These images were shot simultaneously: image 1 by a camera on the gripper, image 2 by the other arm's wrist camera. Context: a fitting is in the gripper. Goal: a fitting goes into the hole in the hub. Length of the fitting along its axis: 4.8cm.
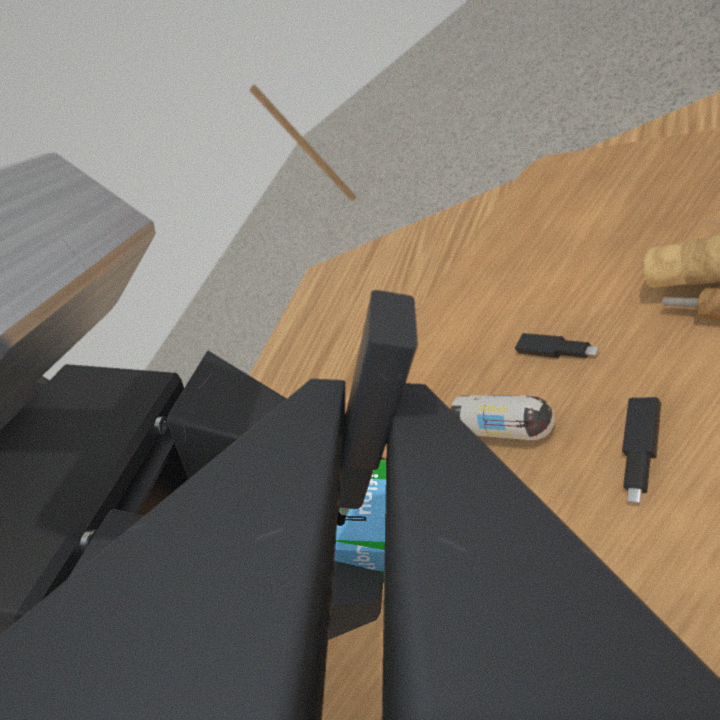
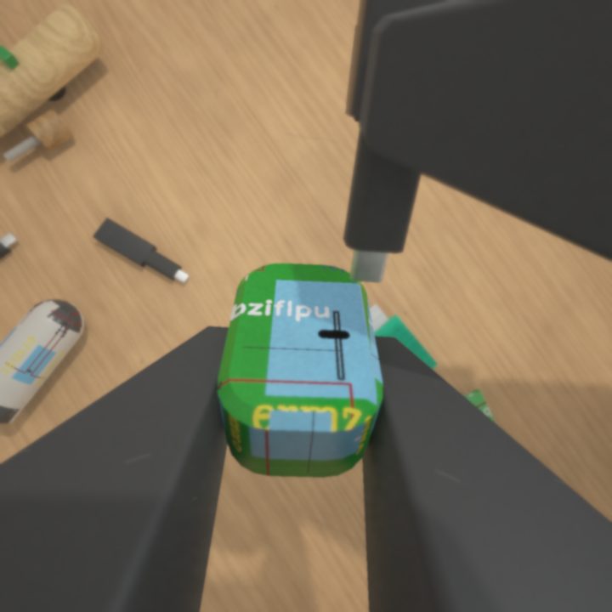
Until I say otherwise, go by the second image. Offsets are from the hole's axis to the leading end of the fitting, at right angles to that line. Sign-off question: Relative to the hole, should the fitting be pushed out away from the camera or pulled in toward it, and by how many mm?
In toward the camera, 3 mm
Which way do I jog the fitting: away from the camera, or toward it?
toward
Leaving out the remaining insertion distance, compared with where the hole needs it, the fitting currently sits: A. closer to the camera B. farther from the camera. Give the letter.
B
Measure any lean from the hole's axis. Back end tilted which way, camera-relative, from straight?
Away from the camera.
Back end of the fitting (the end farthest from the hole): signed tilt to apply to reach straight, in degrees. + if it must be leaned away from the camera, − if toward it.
-13.0°
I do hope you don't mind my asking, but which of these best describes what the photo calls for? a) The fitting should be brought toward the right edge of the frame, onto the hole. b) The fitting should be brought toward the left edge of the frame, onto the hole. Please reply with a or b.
b
